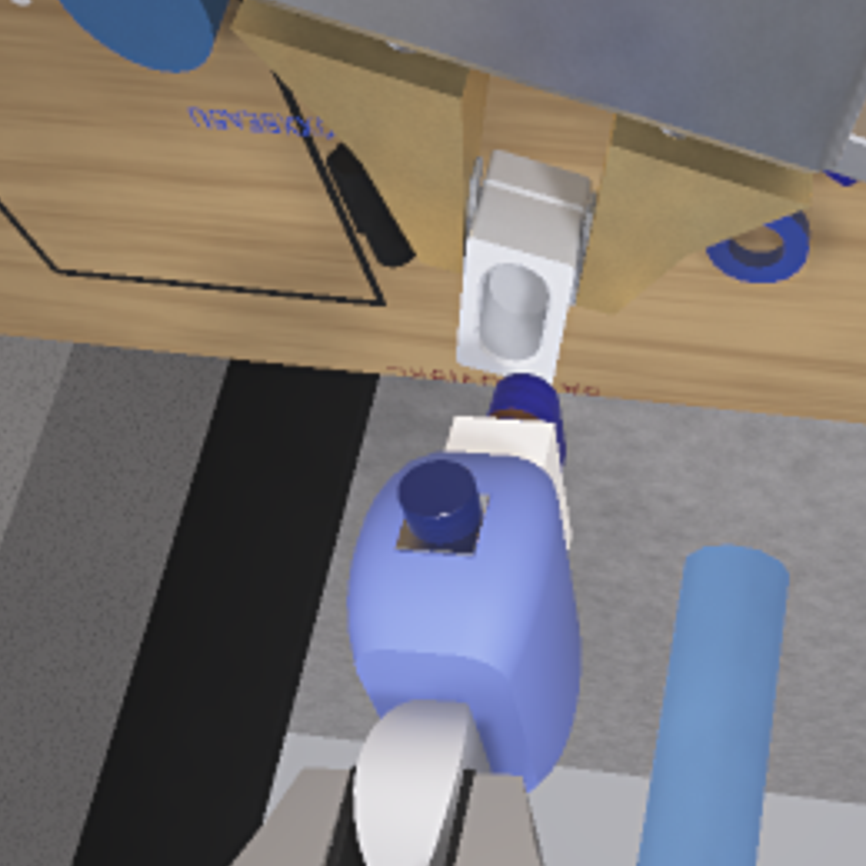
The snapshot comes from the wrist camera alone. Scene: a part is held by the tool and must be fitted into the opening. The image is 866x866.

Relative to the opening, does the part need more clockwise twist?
Yes.

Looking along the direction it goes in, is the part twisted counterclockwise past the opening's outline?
Yes.

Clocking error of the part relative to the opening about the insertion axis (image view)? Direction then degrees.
CCW 16 deg

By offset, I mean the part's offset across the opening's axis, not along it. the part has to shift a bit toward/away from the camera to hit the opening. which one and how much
away, 4.6 mm

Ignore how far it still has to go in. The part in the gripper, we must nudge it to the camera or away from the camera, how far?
Away from the camera, 4.6 mm.

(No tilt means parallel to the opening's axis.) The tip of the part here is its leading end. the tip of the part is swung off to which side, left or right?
right

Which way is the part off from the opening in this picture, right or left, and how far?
Right, 6.3 mm
